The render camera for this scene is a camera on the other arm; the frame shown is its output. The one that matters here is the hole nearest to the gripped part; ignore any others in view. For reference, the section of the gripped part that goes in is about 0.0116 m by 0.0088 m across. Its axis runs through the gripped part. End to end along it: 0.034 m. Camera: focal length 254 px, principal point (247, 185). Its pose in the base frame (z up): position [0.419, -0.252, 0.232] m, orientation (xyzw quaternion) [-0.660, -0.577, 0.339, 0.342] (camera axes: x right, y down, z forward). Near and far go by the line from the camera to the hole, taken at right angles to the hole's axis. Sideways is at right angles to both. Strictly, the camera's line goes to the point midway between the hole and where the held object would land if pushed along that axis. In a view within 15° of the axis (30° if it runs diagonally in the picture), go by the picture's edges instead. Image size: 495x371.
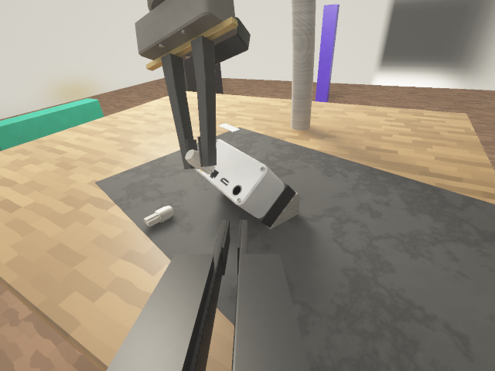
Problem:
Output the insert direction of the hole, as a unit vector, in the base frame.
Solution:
[-0.31, 0.55, -0.78]

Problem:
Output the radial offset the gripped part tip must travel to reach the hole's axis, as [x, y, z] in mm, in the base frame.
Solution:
[-3.2, -2.4, -0.4]

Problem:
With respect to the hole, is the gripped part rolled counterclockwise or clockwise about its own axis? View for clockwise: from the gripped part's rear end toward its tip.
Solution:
counterclockwise

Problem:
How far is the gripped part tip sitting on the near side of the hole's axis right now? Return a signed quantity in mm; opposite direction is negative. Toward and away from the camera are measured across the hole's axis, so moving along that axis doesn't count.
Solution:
4

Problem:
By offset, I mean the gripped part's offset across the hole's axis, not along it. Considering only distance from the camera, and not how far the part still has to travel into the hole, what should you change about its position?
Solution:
Move it farther from the camera

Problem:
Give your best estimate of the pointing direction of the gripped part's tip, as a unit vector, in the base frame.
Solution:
[-0.31, 0.55, -0.78]
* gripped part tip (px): (210, 170)
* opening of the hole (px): (214, 173)
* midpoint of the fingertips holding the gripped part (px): (200, 167)
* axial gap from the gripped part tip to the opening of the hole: 9 mm
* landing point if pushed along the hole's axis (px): (216, 174)
